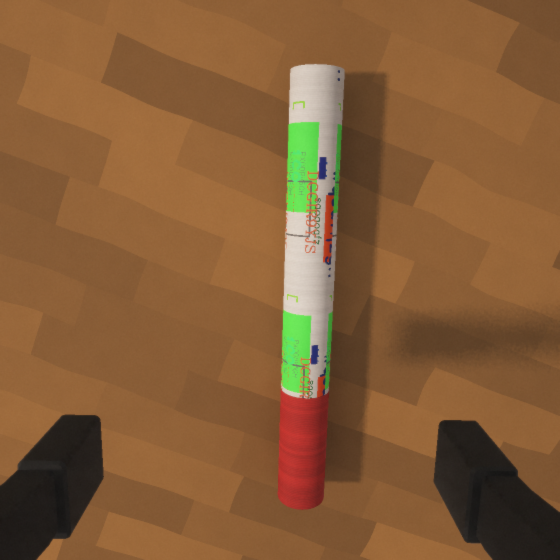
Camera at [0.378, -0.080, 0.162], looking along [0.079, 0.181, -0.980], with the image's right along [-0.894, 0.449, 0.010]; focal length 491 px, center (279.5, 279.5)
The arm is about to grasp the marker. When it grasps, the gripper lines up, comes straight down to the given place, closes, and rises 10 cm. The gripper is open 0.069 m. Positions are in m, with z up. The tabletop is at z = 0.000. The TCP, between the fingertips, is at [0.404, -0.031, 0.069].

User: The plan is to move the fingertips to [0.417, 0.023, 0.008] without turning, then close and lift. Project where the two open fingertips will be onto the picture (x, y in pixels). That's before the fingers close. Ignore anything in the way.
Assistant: [209, 498] and [404, 500]

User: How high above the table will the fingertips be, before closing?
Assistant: 0.008 m

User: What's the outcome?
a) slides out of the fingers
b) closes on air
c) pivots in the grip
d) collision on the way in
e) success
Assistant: e
